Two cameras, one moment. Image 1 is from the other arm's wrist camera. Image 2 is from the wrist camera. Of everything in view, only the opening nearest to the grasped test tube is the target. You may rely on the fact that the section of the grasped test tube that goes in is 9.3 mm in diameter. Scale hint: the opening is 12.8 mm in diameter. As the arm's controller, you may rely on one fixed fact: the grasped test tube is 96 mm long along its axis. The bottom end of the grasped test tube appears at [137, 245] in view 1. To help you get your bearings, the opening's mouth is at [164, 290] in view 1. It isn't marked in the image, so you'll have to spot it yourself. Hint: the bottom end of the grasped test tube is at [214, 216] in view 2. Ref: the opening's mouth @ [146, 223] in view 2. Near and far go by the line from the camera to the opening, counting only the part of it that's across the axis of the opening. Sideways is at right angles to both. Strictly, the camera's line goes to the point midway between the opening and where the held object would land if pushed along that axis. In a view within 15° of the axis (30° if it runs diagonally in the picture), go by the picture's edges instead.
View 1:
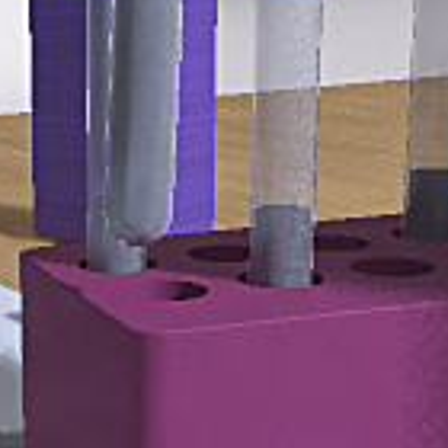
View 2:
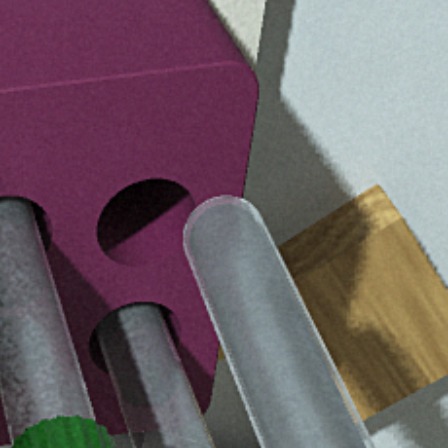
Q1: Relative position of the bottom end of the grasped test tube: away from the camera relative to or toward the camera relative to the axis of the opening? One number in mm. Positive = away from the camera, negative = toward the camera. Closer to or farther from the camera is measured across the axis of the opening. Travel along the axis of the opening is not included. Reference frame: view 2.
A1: -1.7
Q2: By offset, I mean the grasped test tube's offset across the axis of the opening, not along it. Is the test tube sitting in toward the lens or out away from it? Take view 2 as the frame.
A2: in
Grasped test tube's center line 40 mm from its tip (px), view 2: [303, 417]
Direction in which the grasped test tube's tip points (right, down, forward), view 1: [-0.01, 0.96, 0.29]
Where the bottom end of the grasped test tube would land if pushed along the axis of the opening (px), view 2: [198, 184]
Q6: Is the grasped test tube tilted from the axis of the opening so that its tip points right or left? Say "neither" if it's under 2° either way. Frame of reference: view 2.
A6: neither
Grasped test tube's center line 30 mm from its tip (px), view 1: [146, 24]
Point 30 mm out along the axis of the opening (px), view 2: [203, 359]
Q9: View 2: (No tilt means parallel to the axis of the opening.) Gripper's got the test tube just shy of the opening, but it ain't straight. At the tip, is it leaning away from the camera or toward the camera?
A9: Away
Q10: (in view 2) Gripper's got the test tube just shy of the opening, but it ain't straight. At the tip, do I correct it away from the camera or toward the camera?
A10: Toward
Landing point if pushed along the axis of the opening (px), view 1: [137, 302]
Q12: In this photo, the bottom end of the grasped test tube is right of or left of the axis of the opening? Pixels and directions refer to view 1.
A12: Left
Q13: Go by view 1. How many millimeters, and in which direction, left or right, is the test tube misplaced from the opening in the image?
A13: 3.8 mm, left
